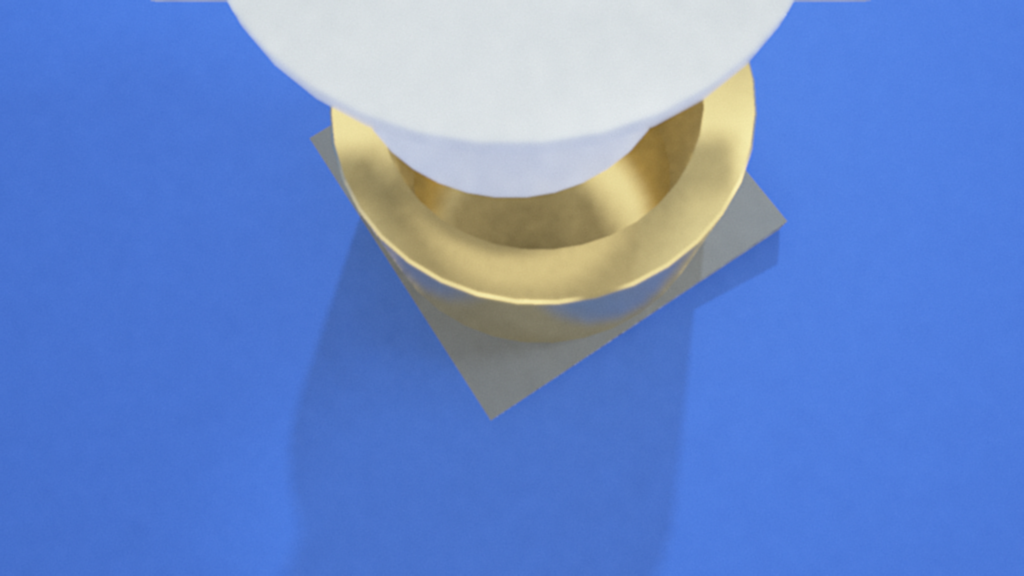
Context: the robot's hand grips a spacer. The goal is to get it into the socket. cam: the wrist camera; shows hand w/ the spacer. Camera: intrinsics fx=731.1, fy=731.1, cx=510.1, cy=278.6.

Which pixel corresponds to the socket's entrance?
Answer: (540, 95)
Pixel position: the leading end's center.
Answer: (510, 46)
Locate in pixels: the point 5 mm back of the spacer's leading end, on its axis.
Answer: (510, 20)
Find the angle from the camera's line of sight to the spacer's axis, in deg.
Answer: 32 degrees
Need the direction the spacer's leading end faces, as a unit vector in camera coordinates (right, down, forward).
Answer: [0.00, 0.26, 0.97]
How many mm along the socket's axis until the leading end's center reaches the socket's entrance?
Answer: 11 mm
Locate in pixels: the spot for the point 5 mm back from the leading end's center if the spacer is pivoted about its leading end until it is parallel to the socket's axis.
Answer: (508, 20)
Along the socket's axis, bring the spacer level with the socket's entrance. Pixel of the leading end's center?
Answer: (514, 93)
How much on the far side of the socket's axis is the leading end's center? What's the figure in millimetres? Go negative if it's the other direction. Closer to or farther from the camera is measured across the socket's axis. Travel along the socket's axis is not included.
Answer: 0
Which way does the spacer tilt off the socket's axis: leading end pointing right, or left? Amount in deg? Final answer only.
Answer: Left, 2 degrees
